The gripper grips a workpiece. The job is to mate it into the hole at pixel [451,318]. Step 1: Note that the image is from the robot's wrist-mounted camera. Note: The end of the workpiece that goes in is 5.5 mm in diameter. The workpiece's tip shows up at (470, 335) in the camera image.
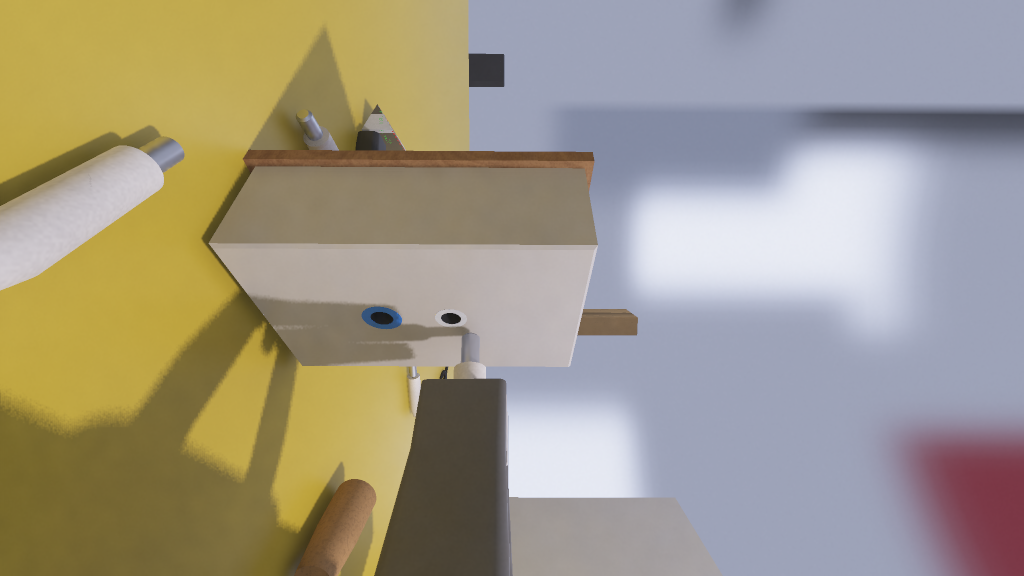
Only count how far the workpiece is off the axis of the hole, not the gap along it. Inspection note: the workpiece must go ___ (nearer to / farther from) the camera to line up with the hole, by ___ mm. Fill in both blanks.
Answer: Nearer to, 5.8 mm
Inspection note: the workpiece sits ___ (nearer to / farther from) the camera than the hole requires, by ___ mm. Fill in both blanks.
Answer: Farther from, 5.8 mm
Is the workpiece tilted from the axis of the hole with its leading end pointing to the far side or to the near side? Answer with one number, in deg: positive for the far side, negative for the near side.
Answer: -1.9
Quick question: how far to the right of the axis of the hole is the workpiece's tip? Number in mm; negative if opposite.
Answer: 6.3
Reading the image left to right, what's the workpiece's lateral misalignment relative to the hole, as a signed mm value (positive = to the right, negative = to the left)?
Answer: +6.3 mm
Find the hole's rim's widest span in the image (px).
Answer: 20 px
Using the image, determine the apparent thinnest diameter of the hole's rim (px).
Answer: 11 px
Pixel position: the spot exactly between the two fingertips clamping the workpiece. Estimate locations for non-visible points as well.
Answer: (468, 403)
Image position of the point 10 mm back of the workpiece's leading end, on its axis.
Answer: (470, 365)
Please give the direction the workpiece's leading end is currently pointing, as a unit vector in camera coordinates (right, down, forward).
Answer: [-0.04, -0.80, 0.59]
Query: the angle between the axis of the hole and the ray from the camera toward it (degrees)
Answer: 55.8°
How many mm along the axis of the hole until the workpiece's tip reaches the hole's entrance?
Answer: 1.8 mm
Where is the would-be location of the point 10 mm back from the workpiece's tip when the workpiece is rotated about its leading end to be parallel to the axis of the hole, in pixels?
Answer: (468, 365)
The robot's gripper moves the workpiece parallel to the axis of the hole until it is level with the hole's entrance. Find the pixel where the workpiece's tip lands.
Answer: (471, 330)
